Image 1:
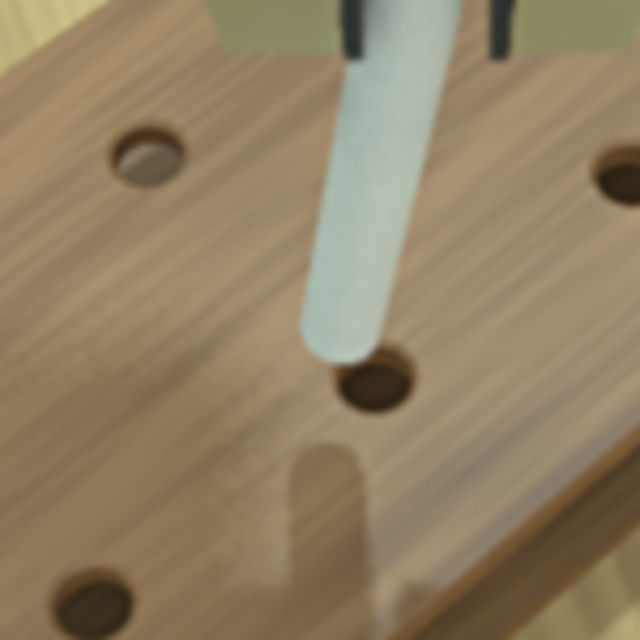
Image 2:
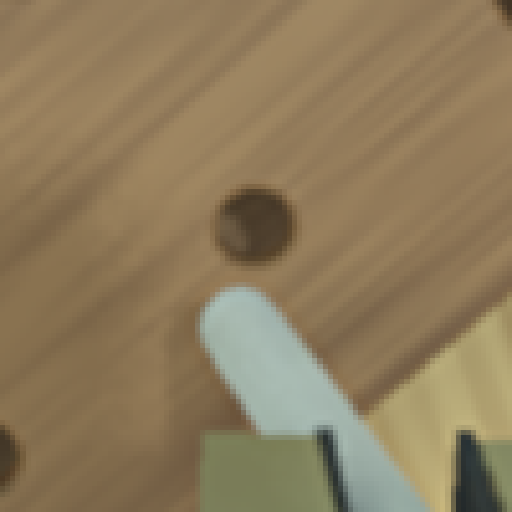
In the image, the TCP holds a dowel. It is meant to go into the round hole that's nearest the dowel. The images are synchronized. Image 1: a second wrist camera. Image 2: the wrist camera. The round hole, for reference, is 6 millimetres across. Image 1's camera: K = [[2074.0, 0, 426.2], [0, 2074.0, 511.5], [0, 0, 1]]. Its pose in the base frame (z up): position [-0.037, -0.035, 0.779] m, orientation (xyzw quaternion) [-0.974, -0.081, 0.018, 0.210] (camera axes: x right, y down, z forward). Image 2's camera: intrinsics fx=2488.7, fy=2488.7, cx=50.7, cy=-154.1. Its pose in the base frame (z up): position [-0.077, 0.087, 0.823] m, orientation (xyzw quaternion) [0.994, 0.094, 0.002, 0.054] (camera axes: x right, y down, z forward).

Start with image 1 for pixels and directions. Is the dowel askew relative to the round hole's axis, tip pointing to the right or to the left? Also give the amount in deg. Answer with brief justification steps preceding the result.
Tip at (339, 331)
30 mm back along its center line: (393, 82)
If it were straight, that would be at (320, 79)
The difference has a component of 72.9 px to the right
At about 17.05 px/mm, that's 72.9 / 17.05 = 4.3 mm
Its tail end leans asin(4.3 / 30) = 8° that way, so its tip points to the left
Final answer: left, 8°

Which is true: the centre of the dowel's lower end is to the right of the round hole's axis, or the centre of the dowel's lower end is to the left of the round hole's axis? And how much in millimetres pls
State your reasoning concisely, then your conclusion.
Tip at (339, 331), round hole at (375, 376)
Gap along the axis ≈ 13.6 mm
Pushed straight in, it lands at (346, 416)
Its miss has a component of 31.0 px to the left
Scale that way ≈ 12.81 px/mm
Offset = 31.0 / 12.81 = 2.4 mm
Final answer: left, 2.4 mm

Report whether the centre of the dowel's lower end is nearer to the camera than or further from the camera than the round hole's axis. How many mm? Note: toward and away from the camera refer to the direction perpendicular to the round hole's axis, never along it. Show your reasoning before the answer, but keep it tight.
Image 1: tip at (339, 331), round hole at (375, 376)
Image 2: tip at (238, 324), round hole at (255, 228)
Let g be the gap along the axis, d the offset away from image 1's camera, and s the offset to the right in image 1
s ≈ -2.4 mm
In image 1 it looks 3.4 mm out along the axis: 0.47 g + 0.88 d + 0.01 s = 3.4
In image 2 it looks 6.2 mm out along the axis: 0.27 g - 0.94 d + 0.23 s = 6.2
Solving: g = 13.5 mm, d = -3.3 mm
Final answer: nearer, 3.3 mm
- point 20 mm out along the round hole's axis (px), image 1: (368, 241)
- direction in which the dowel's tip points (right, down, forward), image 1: [-0.14, 0.41, 0.90]
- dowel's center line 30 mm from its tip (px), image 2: (342, 473)
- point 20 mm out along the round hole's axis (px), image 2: (277, 303)
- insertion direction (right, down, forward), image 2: [0.01, -0.11, 0.99]
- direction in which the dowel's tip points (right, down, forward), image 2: [-0.14, -0.11, 0.98]
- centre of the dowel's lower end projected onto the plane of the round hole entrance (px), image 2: (226, 271)
